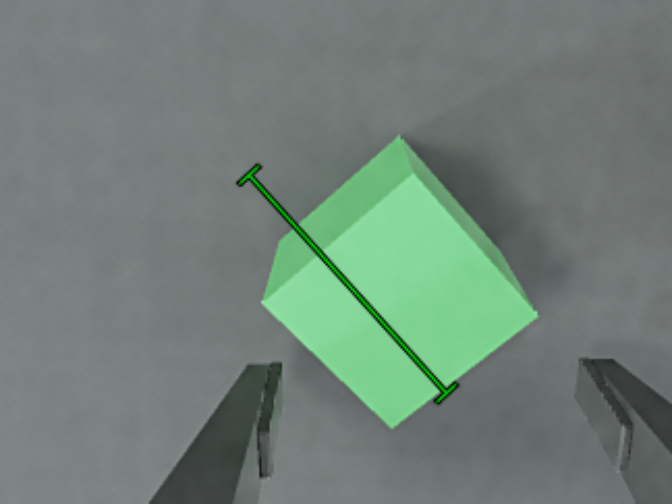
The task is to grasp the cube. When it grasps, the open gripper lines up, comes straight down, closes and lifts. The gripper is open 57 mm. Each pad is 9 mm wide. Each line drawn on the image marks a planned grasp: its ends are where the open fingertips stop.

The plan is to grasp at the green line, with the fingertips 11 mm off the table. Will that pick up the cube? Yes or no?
Yes
